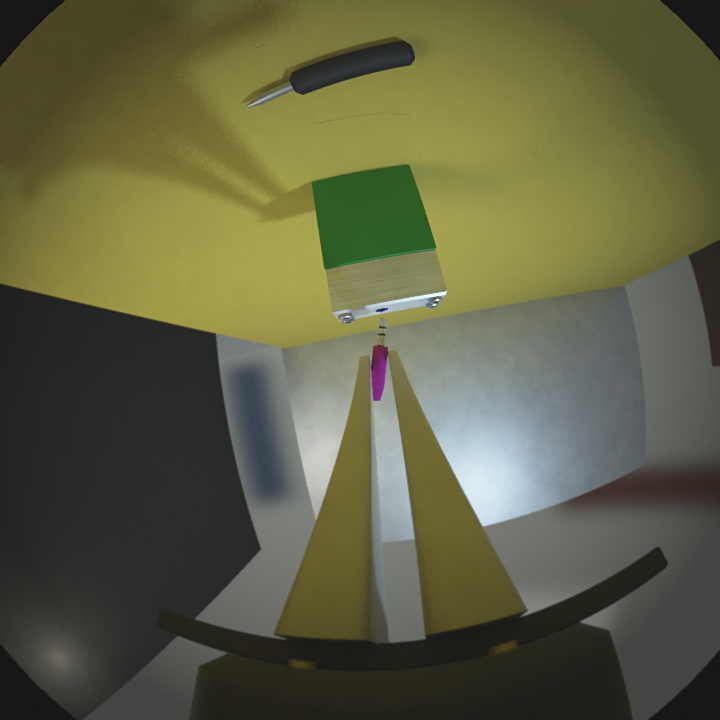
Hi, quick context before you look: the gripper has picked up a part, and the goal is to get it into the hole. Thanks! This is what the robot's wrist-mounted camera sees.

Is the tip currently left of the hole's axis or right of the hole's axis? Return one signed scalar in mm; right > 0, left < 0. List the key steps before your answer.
Tip at (383, 318), hole at (381, 309)
Gap along the axis ≈ 5.1 mm
Pushed straight in, it lands at (381, 308)
Its miss has a component of 0.2 px left
Scale that way ≈ 2.0 px/mm
Offset = 0.2 / 2.0 = 0.1 mm
So: -0.1

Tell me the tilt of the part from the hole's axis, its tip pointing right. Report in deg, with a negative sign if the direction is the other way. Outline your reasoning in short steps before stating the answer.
Tip at (383, 318)
30 mm back along its center line: (377, 379)
If it were straight, that would be at (394, 378)
The difference has a component of 17.0 px left
At about 2.07 px/mm, that's 17.0 / 2.07 = 8.2 mm
Its rear end leans asin(8.2 / 30) = 16° that way, so its tip points right
So: +16
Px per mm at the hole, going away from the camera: 0.5
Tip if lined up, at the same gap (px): (383, 319)
